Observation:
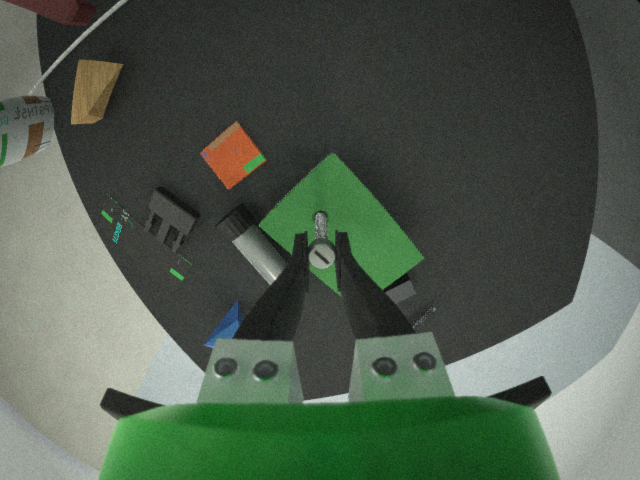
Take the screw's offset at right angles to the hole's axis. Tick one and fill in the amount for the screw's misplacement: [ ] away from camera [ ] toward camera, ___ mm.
Toward camera, 1.4 mm
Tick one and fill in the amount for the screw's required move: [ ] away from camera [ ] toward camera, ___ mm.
Away from camera, 1.4 mm
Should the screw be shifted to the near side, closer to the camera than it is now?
No
